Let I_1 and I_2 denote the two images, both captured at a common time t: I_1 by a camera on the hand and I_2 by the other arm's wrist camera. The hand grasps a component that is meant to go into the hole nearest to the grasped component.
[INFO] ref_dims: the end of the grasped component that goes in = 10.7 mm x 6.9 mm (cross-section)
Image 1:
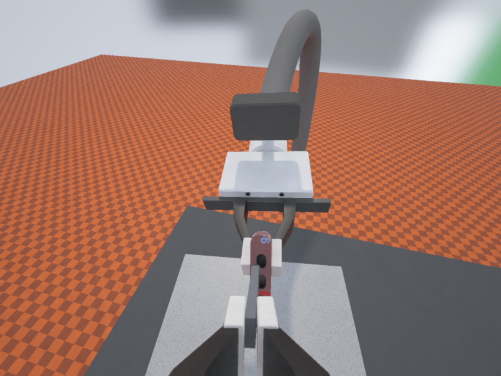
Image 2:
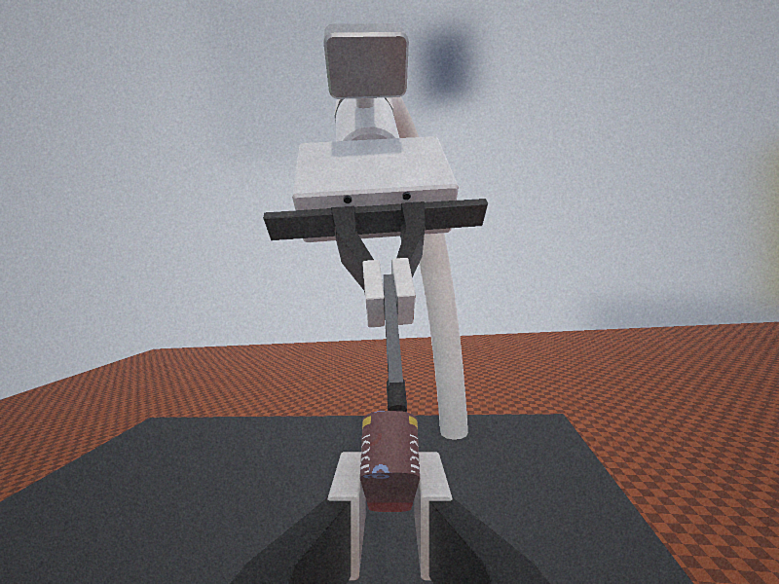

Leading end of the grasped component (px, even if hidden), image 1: (255, 270)
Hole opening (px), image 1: (261, 261)
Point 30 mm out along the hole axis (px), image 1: (258, 276)
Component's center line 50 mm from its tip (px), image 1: (251, 312)
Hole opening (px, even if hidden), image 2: (388, 434)
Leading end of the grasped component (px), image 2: (397, 411)
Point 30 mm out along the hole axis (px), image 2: (388, 354)
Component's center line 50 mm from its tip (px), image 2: (389, 307)
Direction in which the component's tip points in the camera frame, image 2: [0.05, 0.71, -0.70]
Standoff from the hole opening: 9.2 mm
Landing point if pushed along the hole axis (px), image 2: (397, 438)
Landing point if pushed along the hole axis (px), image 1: (256, 266)
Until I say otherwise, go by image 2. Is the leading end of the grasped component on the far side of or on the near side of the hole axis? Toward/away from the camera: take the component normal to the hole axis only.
Far side
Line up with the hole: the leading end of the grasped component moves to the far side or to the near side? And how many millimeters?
Near side, 4.0 mm
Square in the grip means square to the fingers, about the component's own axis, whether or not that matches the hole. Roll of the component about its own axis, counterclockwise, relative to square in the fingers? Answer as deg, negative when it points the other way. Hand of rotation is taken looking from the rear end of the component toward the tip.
0
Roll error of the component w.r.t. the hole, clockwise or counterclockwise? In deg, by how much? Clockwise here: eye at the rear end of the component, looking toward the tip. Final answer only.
0°
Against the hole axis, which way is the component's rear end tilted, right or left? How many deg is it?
Left, 3°
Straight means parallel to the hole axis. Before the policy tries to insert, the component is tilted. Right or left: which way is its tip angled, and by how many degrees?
Right, 3 degrees
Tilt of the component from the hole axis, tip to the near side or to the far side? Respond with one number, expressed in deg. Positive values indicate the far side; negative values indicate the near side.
-4
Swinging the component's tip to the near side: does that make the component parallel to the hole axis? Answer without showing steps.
No
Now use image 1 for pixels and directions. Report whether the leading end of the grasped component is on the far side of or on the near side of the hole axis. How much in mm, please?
Far side, 4.6 mm
